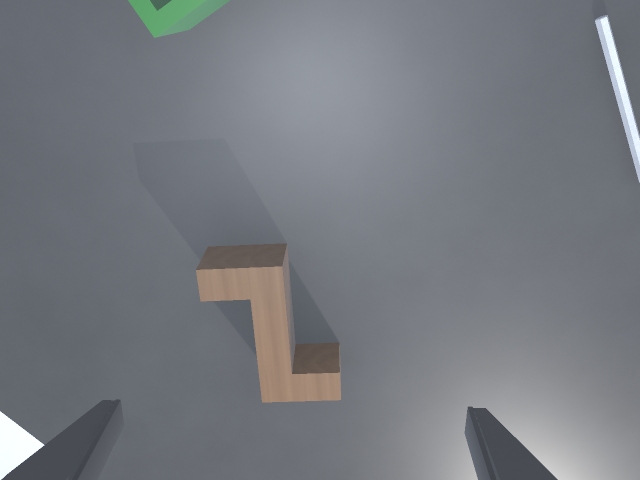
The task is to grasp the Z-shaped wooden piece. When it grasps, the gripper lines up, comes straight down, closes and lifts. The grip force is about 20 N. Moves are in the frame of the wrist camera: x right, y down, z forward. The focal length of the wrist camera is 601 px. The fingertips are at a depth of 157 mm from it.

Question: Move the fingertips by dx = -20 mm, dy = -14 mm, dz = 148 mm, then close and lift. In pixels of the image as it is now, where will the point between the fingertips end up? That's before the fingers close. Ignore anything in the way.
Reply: [267, 303]

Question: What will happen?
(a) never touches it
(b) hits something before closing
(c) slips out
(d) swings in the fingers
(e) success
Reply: e

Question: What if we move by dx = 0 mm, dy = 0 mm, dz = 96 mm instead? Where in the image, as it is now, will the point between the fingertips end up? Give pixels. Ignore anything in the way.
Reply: [303, 349]

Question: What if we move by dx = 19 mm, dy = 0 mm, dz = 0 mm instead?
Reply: [364, 415]

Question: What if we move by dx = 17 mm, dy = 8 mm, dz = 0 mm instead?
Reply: [359, 448]

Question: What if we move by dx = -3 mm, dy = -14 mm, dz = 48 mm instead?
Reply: [290, 334]

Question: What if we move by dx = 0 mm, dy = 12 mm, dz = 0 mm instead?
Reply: [293, 461]

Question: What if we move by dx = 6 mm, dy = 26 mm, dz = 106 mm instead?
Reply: [317, 404]
